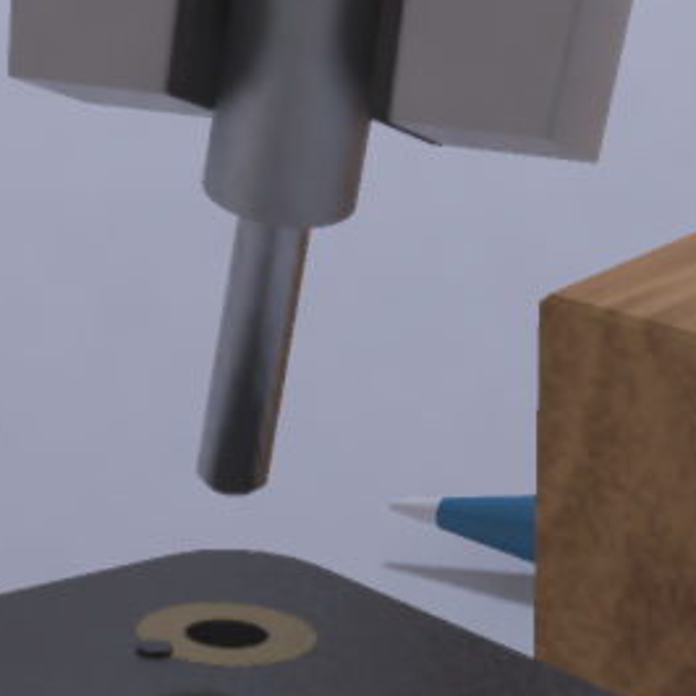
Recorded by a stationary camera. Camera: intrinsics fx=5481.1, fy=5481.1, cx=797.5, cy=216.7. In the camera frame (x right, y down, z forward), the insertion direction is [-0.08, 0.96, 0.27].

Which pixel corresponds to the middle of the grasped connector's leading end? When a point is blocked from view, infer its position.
(230, 483)

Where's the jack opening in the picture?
(226, 634)

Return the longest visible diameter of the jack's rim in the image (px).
86 px

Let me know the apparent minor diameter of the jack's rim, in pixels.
29 px

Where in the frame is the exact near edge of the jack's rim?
(225, 649)

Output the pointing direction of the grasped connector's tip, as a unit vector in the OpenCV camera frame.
[-0.19, 0.89, 0.42]

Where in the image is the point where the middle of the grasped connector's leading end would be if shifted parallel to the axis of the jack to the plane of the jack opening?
(220, 640)

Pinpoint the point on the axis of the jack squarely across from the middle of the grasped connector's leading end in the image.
(236, 478)

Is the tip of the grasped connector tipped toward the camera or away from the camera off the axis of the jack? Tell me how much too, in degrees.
Away, 10°

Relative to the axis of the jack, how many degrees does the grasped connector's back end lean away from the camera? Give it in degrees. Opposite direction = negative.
-10

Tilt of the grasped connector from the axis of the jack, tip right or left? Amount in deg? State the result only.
Left, 5°

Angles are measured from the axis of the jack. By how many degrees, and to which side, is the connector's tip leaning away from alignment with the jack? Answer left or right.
5 degrees, left
